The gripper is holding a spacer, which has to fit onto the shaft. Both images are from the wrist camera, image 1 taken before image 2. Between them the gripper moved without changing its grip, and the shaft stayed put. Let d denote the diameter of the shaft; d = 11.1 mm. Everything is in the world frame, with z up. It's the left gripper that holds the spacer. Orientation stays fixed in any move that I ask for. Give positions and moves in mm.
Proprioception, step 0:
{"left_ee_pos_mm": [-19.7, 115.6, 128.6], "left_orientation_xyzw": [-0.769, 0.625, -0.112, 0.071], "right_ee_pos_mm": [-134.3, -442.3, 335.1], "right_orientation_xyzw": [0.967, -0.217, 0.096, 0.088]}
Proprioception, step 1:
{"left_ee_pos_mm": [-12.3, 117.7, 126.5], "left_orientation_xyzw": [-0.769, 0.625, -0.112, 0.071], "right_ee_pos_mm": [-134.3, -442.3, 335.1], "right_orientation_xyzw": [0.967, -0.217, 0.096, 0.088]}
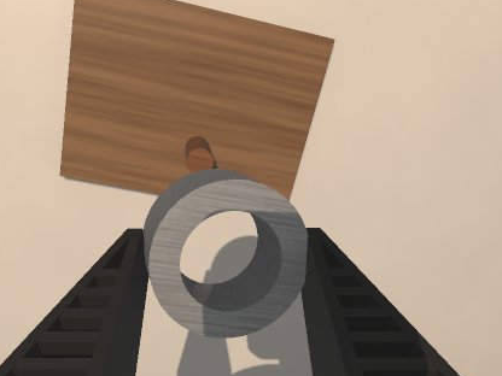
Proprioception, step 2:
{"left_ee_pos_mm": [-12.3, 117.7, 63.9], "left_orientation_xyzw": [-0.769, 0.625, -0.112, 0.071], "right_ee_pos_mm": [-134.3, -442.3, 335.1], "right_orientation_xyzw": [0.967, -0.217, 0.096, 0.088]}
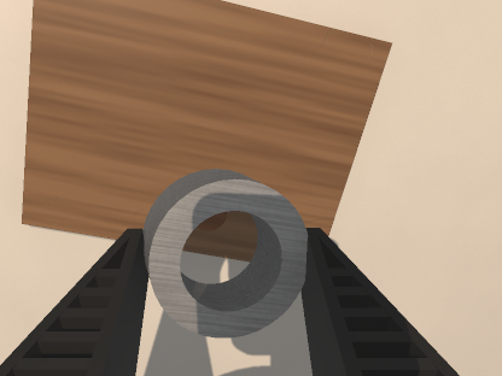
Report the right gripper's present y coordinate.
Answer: -442.3 mm
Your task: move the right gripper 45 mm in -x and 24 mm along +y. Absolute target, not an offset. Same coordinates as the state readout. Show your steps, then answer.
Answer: Now at [-134.3, -442.3, 335.1]
Move by [-45.0, 24.0, 0.0]
x: -134.3 - 45.0 = -179.3
y: -442.3 + 24.0 = -418.3
z: 335.1 + 0.0 = 335.1
Final answer: [-179.3, -418.3, 335.1]
